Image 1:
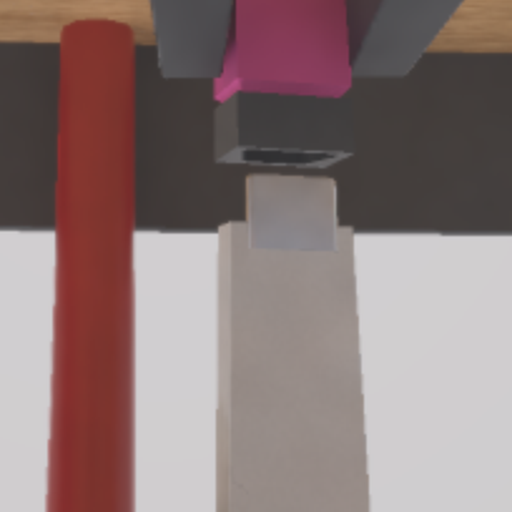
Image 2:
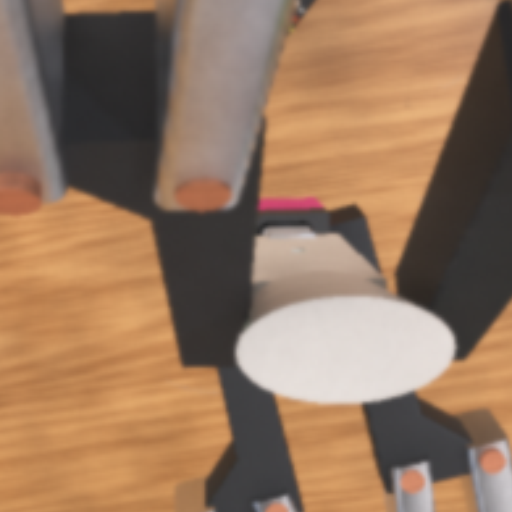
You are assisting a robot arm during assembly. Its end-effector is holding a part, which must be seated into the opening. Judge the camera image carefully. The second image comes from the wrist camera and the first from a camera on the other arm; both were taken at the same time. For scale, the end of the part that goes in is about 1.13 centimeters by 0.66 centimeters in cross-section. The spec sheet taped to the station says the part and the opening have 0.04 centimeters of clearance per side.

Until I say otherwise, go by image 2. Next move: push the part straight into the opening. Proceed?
Yes. It's lined up and straight, so push it straight in.
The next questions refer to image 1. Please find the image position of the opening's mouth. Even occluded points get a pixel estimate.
(283, 157)
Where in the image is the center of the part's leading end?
(283, 180)
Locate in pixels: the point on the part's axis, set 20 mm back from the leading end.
(288, 348)
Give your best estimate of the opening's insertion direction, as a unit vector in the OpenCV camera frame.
[0.01, -0.95, 0.30]
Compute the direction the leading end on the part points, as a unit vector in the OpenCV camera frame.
[0.01, -0.95, 0.30]
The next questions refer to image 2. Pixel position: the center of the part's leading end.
(287, 246)
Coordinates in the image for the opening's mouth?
(285, 244)
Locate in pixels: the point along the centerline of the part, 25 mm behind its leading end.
(302, 274)
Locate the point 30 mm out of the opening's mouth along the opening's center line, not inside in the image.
(304, 277)
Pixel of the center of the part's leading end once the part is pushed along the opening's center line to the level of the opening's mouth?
(285, 244)
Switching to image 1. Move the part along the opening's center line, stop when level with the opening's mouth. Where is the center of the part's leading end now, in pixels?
(283, 157)
